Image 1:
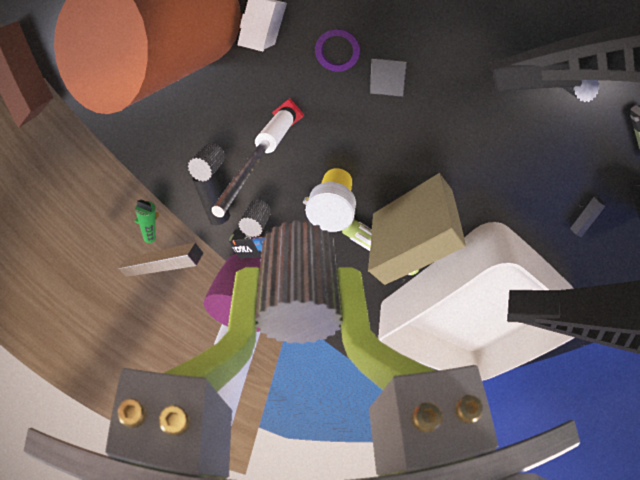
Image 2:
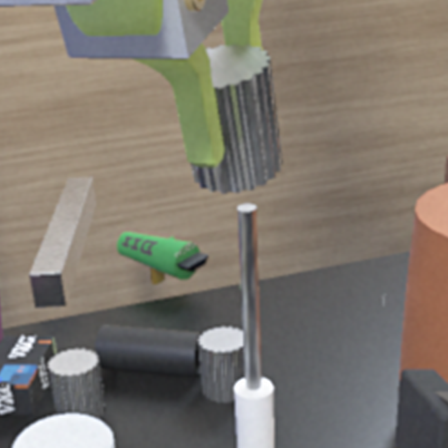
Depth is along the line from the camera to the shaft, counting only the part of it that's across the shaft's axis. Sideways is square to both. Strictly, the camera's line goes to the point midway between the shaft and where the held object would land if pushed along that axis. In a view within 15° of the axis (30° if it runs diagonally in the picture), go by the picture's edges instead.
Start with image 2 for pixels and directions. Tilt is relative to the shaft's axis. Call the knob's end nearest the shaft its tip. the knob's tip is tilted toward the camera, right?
no
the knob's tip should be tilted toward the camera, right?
yes
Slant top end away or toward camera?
away
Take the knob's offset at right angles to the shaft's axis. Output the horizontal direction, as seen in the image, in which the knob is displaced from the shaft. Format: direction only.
left
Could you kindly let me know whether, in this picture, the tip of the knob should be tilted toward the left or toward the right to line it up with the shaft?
The tip should be tilted toward the left.
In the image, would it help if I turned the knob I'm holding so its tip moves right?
No
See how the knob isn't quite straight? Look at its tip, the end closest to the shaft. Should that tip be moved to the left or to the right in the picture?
Left
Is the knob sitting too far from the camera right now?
No
